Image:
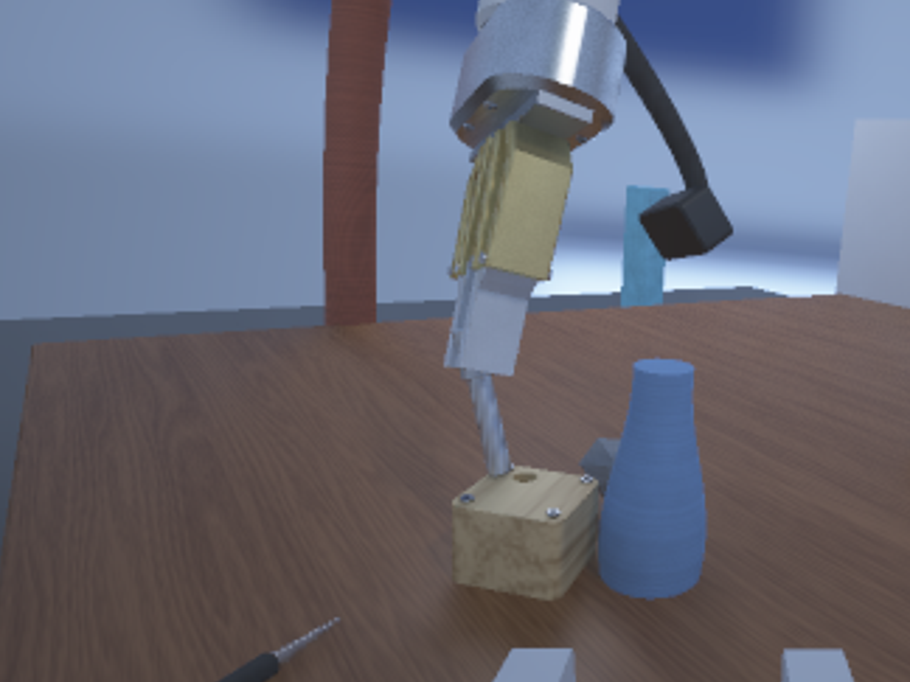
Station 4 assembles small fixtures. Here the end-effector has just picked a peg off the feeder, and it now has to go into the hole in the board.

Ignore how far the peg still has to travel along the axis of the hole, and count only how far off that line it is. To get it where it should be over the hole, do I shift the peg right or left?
right
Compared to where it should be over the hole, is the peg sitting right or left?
left
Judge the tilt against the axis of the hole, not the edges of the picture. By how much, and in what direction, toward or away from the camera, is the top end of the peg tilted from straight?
10° away from the camera
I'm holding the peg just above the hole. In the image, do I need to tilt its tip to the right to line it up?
No
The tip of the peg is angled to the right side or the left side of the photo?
It is angled to the right side.
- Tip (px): (500, 475)
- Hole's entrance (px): (525, 477)
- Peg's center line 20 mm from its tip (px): (491, 430)
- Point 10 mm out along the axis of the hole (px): (525, 455)
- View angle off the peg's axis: 77°
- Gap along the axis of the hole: 1 mm
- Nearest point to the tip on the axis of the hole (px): (525, 474)
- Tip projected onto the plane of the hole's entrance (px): (500, 477)
